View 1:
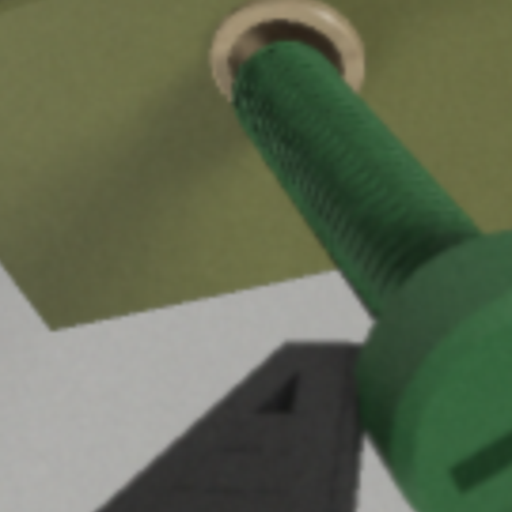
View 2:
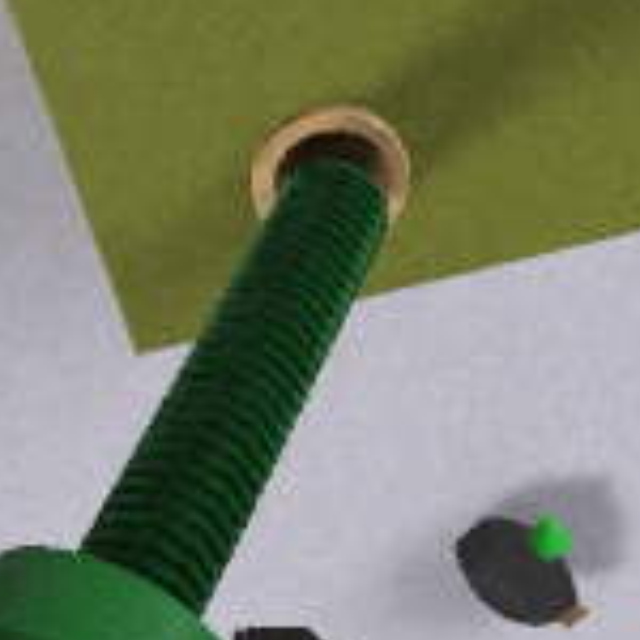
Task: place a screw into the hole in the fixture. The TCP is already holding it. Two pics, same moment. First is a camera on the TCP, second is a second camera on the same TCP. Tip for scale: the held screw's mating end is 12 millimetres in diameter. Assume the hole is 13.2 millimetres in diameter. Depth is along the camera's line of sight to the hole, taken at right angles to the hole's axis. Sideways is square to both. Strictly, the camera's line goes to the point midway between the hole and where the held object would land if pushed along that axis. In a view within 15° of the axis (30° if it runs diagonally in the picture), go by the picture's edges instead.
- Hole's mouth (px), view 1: (286, 67)
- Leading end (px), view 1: (281, 89)
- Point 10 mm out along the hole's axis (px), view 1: (273, 123)
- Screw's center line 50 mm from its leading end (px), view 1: (460, 317)
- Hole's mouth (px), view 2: (332, 184)
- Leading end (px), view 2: (338, 202)
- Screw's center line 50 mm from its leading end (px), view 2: (144, 574)
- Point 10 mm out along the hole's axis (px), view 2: (347, 231)
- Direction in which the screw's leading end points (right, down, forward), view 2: [0.43, -0.71, 0.56]
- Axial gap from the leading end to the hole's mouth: 4.0 mm
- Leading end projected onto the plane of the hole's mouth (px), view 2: (332, 184)
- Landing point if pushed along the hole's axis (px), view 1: (286, 67)

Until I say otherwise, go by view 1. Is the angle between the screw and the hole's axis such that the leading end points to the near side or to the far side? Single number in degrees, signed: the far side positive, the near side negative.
+20

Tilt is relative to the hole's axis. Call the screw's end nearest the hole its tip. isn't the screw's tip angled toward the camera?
no

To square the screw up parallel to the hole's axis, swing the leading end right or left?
Right

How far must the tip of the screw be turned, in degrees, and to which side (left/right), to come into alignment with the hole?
21 degrees, right

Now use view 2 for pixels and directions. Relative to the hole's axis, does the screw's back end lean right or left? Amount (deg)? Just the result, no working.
Left, 29°

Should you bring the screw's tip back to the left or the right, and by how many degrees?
The left, 29°

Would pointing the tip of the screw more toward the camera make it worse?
Yes

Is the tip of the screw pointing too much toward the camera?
Yes
